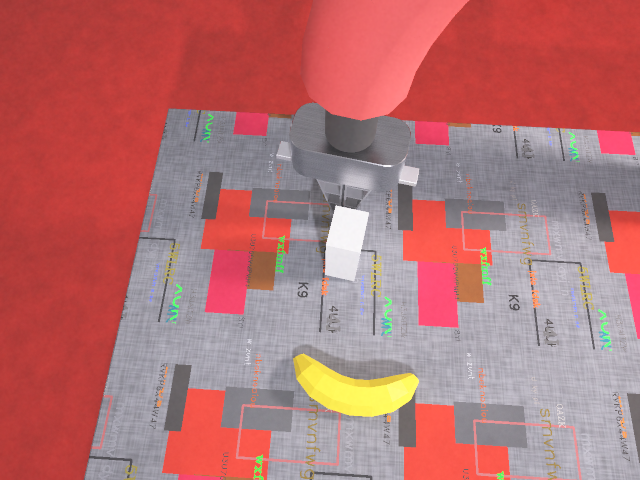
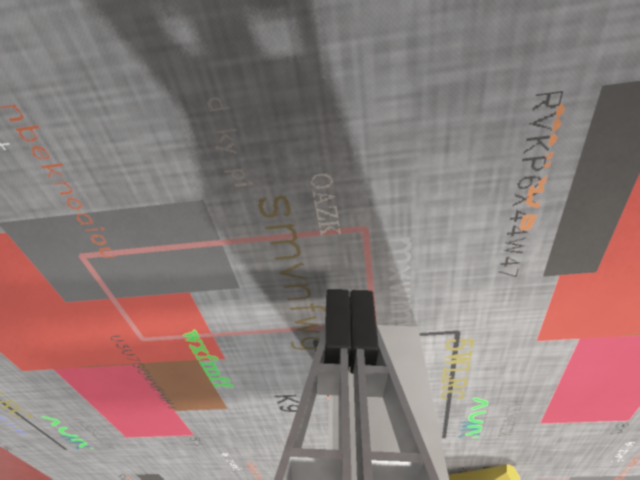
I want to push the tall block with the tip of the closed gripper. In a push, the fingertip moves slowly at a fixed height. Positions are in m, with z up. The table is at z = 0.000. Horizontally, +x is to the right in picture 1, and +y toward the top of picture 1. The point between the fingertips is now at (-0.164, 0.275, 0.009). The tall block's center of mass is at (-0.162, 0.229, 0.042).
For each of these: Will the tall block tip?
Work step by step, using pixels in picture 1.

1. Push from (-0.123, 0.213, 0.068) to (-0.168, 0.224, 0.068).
Center of mass: (345, 245)
Path: (388, 251) to (340, 240)
The push is 0.068 m up, and the edge of the base is 0.017 m past the center of mass.
Tipping takes table friction over about 0.2, and most tables have more.
Answer: Yes
